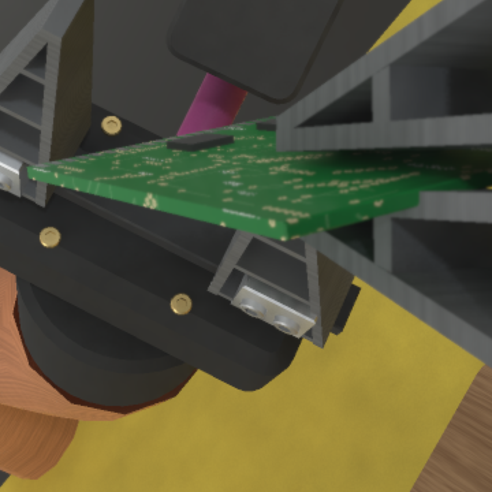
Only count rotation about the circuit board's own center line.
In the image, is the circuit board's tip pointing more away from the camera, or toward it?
away

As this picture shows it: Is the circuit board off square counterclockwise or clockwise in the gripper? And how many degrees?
counterclockwise, 11 deg

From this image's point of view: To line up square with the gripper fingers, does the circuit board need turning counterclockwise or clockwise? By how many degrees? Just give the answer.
clockwise, 11 deg

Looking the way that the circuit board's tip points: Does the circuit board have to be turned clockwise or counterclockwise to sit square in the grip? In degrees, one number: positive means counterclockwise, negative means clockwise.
-11
